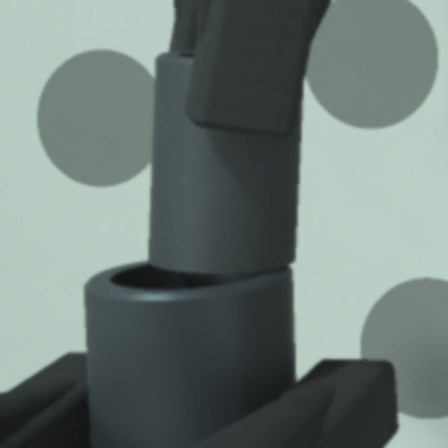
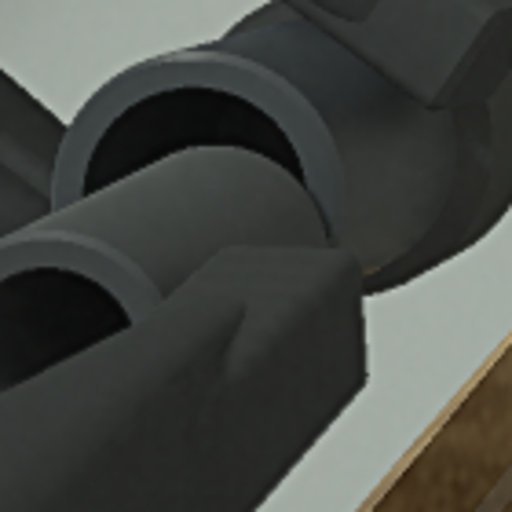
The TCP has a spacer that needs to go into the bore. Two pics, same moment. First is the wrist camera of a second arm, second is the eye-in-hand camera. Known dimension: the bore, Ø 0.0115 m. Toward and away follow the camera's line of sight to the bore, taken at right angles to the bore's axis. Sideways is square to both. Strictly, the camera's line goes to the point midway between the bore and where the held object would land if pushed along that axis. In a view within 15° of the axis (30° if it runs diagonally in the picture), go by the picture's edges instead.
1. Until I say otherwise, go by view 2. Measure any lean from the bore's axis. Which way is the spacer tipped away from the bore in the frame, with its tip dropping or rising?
rising

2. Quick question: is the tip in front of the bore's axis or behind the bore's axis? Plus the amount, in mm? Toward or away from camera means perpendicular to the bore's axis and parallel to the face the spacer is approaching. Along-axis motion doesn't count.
0.4 mm in front

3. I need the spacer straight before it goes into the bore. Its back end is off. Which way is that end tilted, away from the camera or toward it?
Away from the camera.

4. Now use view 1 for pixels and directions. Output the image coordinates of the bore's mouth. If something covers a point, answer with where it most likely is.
(191, 272)

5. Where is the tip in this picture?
(223, 259)

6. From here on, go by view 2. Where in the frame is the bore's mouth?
(194, 199)

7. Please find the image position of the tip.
(220, 252)

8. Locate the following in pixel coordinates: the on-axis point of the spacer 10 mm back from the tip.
(125, 308)

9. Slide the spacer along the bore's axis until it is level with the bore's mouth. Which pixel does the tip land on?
(224, 250)

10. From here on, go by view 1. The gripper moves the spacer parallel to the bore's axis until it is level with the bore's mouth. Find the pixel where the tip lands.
(223, 265)
